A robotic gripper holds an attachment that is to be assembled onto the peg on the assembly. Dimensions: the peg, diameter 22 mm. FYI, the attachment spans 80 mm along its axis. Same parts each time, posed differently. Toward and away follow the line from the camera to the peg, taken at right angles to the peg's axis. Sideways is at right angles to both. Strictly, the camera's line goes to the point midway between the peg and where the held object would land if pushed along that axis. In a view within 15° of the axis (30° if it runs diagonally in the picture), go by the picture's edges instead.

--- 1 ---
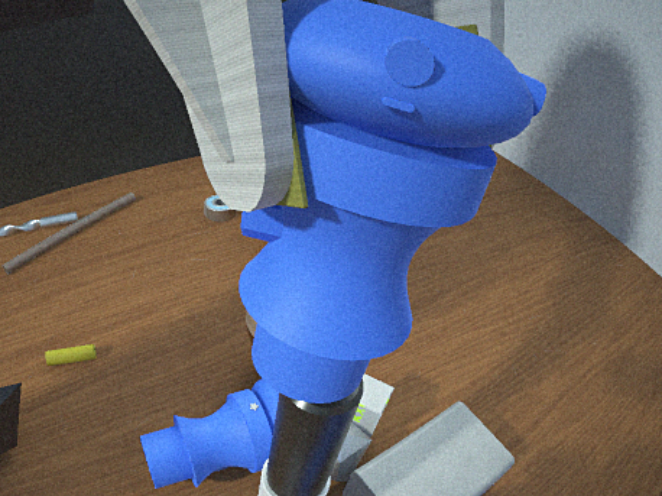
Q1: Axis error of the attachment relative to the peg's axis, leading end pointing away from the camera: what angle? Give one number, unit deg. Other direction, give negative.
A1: -5.2

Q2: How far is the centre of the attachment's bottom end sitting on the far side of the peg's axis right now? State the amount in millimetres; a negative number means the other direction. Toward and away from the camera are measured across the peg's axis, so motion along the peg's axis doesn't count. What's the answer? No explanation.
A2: -1.7

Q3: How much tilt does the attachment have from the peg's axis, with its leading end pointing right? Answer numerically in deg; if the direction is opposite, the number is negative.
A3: -4.0
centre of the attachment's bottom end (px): x=308, y=359
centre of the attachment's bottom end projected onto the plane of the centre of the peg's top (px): x=304, y=378
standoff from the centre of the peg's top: 7.5 mm

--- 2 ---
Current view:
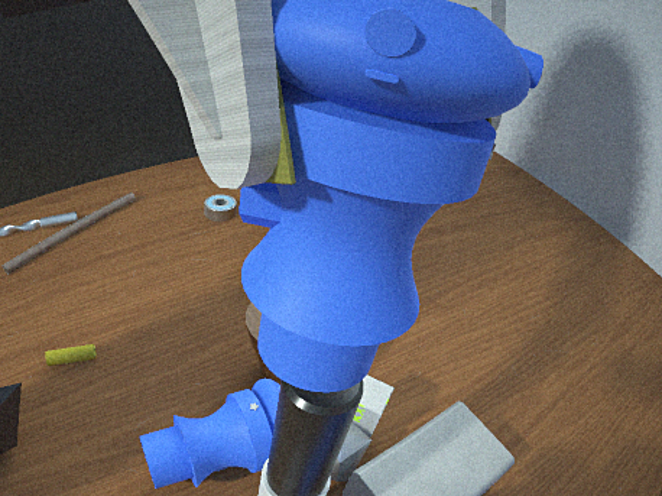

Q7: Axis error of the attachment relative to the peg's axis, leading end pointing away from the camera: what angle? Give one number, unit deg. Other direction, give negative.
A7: -4.3

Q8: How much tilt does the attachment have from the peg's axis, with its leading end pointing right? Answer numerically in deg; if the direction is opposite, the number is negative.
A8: -1.5
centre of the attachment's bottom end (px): x=315, y=348
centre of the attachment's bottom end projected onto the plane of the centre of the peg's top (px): x=309, y=376
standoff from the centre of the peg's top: 10.9 mm

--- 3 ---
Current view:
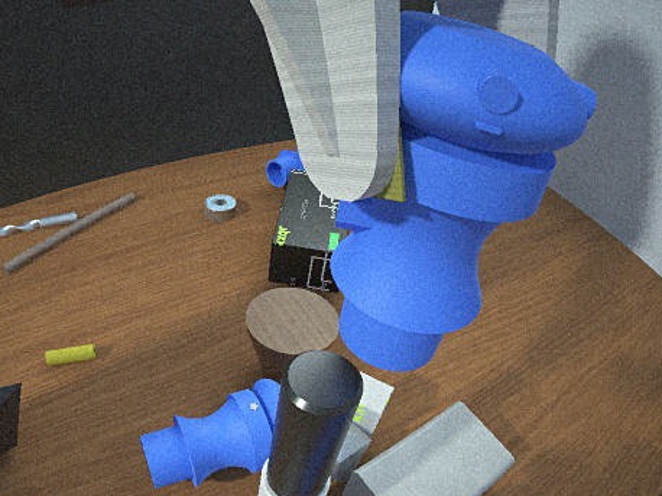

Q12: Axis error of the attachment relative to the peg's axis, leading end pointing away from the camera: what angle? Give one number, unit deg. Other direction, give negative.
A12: 0.0

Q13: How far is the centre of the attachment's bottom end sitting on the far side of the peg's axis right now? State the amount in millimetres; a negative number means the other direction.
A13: 17.5

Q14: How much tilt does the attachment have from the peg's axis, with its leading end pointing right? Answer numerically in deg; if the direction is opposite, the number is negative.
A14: 0.0
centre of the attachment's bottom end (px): x=388, y=332
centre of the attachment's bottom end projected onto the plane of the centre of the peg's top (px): x=383, y=346
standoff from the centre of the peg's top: 6.0 mm

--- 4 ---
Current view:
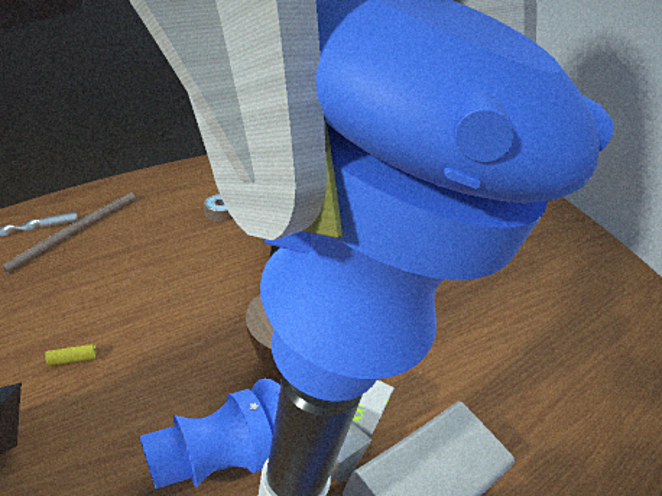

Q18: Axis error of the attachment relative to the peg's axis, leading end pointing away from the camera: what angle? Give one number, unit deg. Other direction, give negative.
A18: 6.3

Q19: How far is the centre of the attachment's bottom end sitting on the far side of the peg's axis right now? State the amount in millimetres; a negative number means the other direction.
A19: 0.1

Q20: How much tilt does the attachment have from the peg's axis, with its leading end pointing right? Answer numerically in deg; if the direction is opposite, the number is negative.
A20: -6.8
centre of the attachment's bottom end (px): x=327, y=350
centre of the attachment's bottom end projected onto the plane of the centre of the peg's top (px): x=321, y=376
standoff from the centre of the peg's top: 10.4 mm

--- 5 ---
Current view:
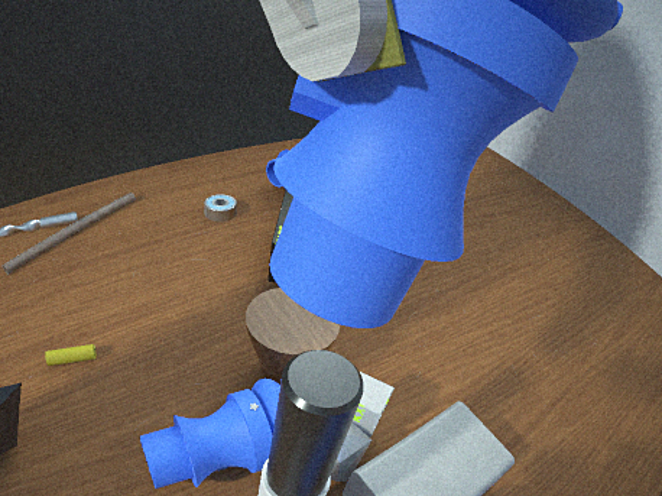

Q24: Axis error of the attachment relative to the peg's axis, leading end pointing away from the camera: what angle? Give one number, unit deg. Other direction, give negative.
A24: -10.1

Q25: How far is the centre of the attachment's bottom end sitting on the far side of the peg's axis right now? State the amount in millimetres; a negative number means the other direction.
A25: -1.5

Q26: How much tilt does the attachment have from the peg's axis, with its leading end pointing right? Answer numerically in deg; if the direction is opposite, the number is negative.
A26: -11.5
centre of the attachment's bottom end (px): x=333, y=283
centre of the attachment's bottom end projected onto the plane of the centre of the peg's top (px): x=311, y=379
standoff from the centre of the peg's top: 32.2 mm

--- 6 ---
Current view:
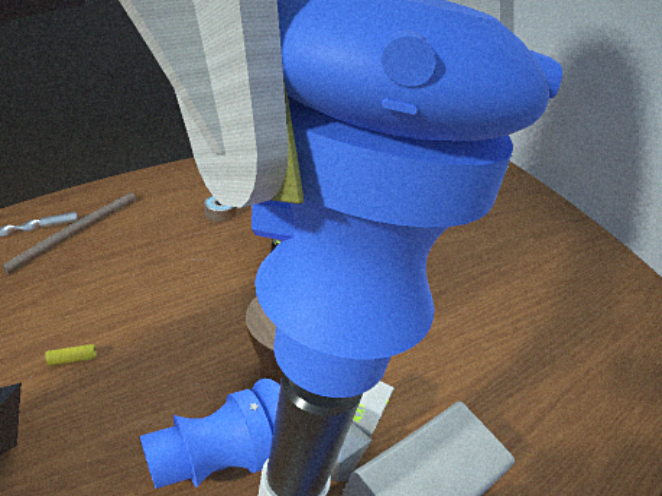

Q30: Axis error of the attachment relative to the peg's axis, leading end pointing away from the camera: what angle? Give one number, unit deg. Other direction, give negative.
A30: 0.0

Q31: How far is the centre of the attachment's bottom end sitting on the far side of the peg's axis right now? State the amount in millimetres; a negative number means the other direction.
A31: 0.0

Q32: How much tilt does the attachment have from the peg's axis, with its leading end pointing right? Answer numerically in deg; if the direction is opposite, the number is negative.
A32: 0.0
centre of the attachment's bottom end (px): x=331, y=351
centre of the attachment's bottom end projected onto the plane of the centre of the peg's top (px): x=324, y=377
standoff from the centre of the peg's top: 10.4 mm

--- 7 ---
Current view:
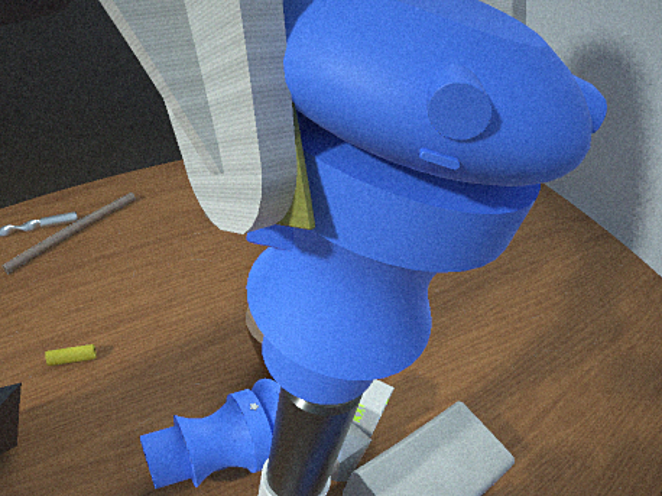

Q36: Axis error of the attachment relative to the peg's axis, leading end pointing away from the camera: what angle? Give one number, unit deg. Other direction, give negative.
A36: 5.9

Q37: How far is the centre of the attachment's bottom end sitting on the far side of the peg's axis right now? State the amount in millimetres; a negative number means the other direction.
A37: -3.0

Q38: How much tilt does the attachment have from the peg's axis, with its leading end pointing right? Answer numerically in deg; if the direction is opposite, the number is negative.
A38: -5.2
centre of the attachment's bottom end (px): x=320, y=352
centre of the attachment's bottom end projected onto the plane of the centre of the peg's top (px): x=313, y=384
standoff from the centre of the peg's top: 12.4 mm
